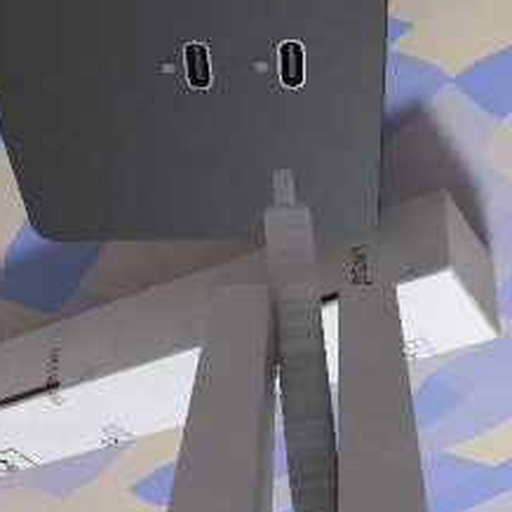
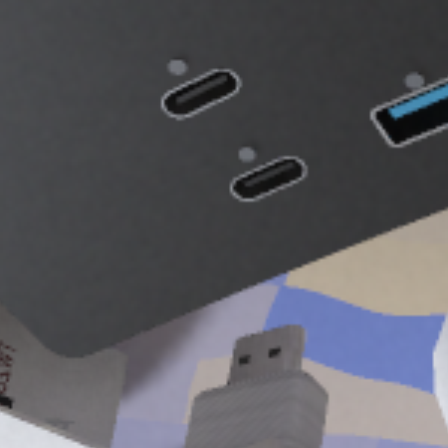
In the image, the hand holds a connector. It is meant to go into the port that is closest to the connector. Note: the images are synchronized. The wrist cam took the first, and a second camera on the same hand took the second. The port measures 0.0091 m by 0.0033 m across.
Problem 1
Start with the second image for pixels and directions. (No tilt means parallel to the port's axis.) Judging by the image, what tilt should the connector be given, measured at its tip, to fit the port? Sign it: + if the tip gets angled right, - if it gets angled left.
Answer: -3°
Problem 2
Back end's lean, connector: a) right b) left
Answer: b
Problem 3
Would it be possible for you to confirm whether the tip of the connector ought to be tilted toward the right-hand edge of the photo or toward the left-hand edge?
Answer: It ought to be tilted toward the left-hand edge.
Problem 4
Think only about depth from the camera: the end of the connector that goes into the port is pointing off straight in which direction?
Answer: Toward the camera
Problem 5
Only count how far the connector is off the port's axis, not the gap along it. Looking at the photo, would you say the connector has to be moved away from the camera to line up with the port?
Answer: Yes
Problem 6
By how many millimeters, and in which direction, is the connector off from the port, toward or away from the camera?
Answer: 2 mm toward the camera
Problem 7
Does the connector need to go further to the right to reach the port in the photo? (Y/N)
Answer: N
